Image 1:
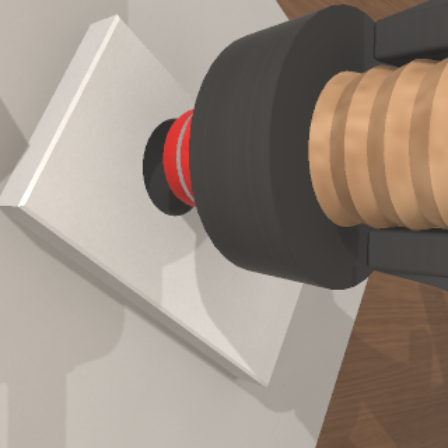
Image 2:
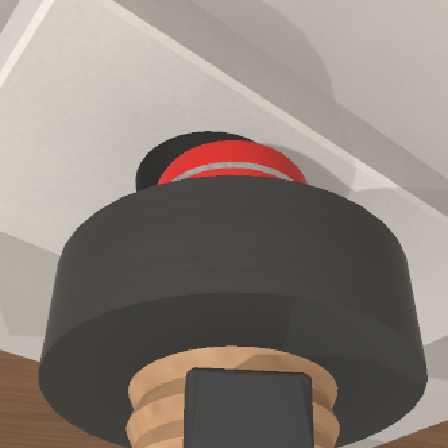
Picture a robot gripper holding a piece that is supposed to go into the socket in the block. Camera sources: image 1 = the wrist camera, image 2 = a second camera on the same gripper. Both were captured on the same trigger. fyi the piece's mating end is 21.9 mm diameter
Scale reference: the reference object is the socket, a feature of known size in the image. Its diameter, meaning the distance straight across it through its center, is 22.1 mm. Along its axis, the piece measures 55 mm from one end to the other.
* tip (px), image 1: (194, 158)
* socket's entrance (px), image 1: (176, 167)
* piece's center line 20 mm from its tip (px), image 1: (282, 153)
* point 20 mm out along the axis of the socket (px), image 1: (261, 164)
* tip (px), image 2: (232, 194)
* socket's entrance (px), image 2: (211, 187)
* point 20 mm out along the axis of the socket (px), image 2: (210, 307)
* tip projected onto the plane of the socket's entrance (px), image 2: (232, 179)
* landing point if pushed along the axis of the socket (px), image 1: (185, 158)

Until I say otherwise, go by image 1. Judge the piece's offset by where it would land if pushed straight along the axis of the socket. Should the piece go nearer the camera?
Yes

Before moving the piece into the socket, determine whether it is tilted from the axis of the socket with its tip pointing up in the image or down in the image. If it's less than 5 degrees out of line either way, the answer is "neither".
neither

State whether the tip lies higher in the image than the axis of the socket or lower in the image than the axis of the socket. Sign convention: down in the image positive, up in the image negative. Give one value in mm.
-2

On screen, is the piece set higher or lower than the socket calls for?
higher

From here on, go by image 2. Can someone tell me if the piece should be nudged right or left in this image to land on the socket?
It should be nudged left.

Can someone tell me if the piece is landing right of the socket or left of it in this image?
It's landing right of it.
